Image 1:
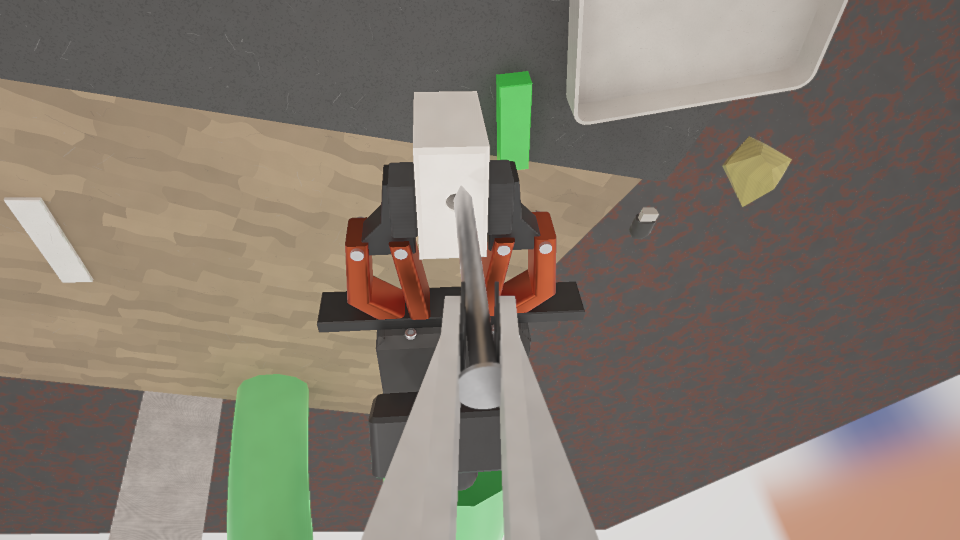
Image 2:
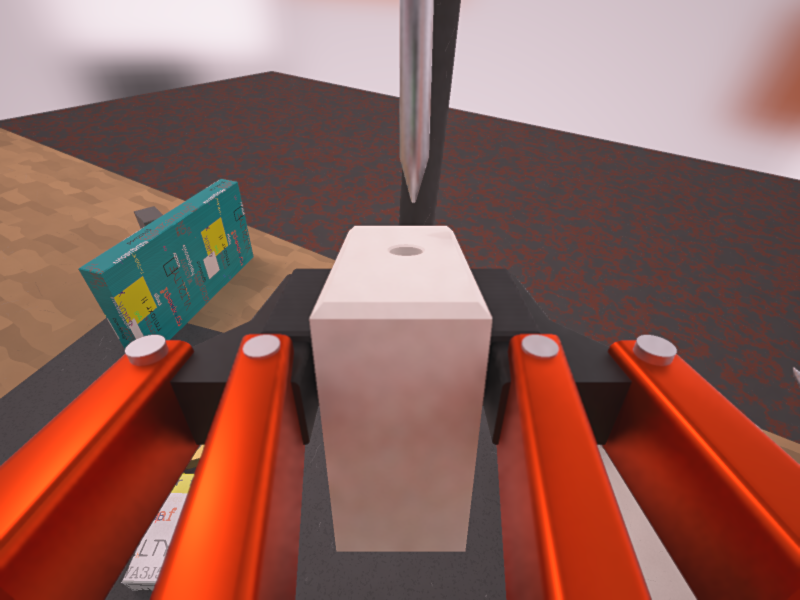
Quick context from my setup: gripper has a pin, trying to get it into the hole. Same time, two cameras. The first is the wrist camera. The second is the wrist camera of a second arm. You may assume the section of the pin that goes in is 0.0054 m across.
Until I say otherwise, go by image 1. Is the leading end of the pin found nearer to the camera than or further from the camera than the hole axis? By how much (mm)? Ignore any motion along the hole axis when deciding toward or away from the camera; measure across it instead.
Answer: 9 mm nearer
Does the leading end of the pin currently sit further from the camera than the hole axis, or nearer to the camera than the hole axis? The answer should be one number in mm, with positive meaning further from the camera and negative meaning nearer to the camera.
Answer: -9
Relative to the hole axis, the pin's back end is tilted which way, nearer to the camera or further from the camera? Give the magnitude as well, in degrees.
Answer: 0°
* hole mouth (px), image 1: (455, 202)
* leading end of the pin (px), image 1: (461, 186)
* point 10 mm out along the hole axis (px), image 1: (457, 219)
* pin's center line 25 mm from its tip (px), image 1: (467, 233)
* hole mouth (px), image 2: (406, 249)
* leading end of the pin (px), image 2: (413, 201)
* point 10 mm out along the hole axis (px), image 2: (406, 192)
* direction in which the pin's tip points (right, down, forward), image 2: [0.00, 0.90, 0.43]
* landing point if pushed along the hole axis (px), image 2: (413, 235)
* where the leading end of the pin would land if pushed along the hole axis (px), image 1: (460, 176)
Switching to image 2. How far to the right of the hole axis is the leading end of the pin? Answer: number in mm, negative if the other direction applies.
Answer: +1
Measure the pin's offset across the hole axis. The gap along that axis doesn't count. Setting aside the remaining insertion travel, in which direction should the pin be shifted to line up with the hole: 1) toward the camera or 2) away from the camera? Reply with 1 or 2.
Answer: 1
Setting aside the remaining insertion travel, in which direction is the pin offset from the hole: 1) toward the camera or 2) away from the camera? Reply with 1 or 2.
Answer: 2
